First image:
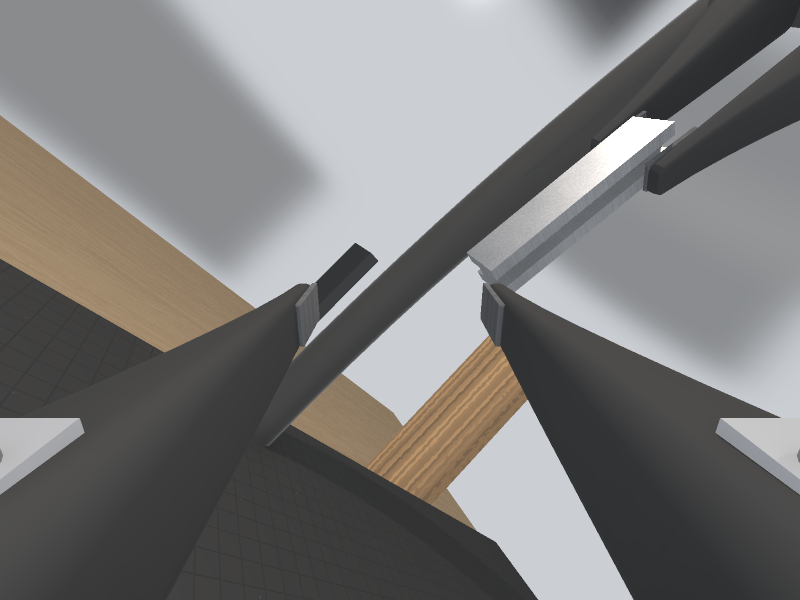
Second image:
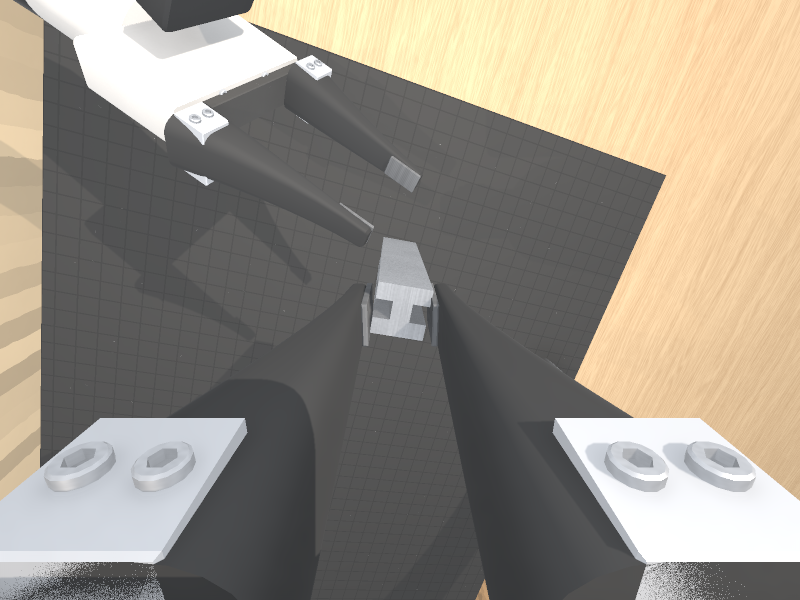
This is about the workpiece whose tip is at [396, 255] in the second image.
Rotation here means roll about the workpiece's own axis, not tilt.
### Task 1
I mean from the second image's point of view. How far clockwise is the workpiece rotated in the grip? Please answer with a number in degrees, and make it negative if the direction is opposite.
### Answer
10.5
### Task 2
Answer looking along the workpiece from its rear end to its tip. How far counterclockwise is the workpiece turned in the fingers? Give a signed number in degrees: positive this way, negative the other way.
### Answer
-10.5
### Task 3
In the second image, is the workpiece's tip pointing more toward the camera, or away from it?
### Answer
Away
